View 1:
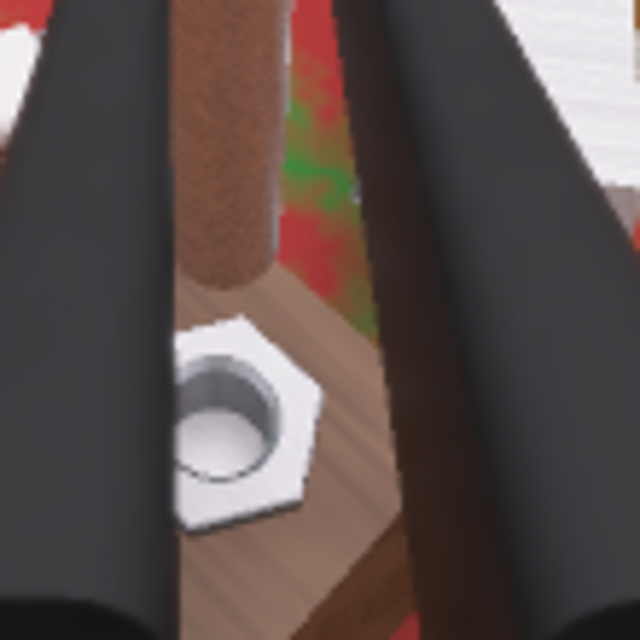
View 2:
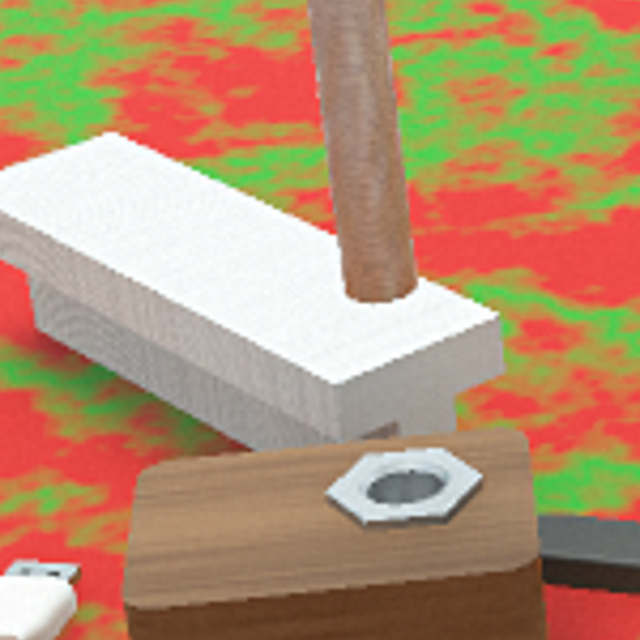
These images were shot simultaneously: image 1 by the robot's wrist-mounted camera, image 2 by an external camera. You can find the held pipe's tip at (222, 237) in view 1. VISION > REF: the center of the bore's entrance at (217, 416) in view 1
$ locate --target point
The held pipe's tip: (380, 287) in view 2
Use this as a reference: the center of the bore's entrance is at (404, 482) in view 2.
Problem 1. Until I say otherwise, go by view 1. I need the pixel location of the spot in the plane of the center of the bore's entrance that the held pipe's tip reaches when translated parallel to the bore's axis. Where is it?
(217, 416)

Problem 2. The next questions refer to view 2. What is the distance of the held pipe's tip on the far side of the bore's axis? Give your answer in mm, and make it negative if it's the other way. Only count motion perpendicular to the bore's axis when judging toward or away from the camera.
0.0

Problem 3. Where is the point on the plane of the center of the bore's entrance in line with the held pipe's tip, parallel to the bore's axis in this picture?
(404, 482)

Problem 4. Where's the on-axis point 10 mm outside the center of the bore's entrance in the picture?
(398, 435)

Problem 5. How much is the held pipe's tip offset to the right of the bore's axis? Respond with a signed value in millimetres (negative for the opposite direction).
0.0

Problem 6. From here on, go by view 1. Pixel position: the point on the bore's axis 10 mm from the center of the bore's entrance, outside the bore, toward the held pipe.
(218, 375)

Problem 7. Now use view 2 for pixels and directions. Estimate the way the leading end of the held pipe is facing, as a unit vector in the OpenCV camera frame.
[0.03, 0.89, 0.45]

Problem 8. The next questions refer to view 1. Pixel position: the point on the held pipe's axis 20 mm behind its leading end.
(225, 134)
